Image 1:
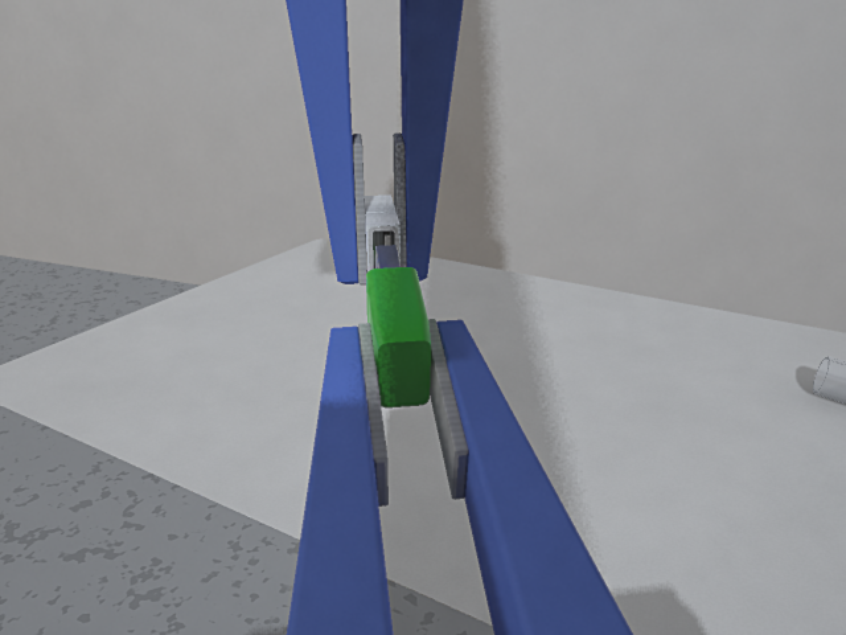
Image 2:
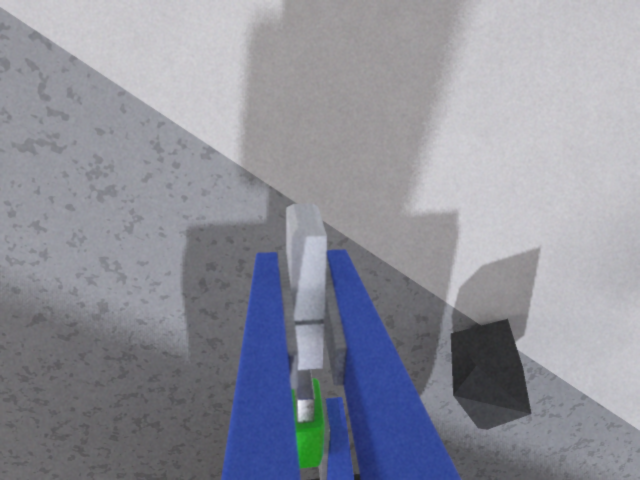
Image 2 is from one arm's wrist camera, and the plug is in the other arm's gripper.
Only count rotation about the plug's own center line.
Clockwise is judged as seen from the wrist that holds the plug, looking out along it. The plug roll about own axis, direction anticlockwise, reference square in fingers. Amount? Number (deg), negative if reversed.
0

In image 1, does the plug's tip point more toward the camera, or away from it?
Away
